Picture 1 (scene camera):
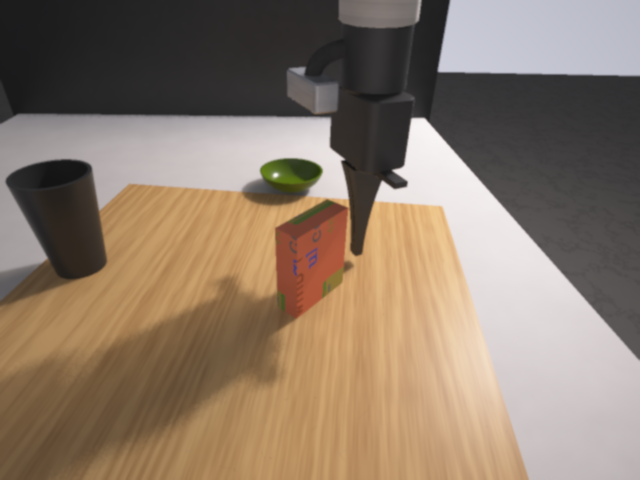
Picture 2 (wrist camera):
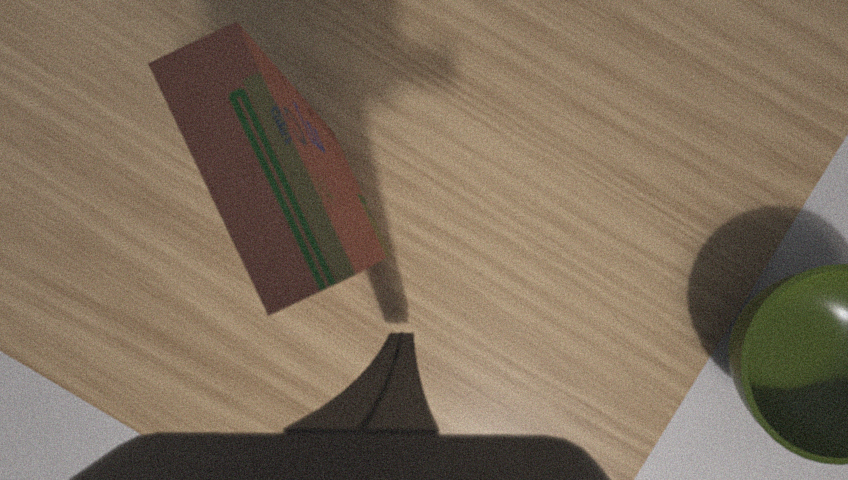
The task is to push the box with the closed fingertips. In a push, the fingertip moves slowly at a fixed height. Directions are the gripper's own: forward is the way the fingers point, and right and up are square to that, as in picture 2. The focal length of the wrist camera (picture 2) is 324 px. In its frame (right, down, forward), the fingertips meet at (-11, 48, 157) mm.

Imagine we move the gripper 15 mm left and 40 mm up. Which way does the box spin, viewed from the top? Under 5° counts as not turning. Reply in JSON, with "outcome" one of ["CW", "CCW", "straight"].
{"outcome": "straight"}
